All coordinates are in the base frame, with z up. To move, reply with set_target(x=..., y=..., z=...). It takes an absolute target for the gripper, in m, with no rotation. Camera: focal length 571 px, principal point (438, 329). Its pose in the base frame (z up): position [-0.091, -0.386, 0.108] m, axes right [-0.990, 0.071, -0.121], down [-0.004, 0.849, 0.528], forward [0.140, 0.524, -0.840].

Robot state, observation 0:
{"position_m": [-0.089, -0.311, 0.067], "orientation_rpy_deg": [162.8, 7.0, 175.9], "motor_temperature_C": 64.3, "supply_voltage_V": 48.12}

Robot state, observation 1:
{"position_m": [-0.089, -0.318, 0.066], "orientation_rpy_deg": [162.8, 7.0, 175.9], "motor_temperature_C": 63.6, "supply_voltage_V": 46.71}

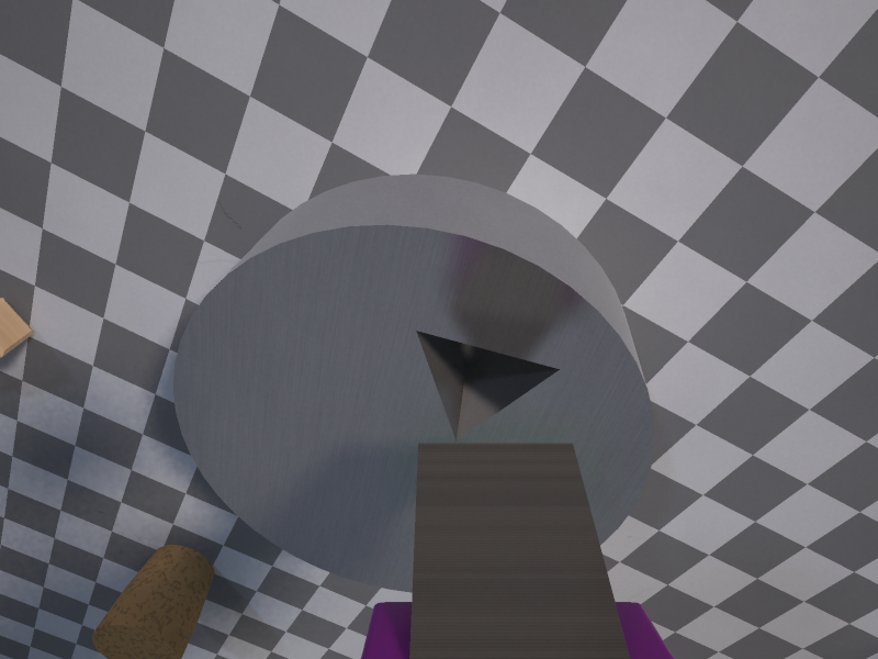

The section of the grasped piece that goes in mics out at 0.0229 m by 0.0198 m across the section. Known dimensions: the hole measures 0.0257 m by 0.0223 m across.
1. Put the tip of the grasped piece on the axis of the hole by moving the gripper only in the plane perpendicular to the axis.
set_target(x=-0.085, y=-0.322, z=0.066)
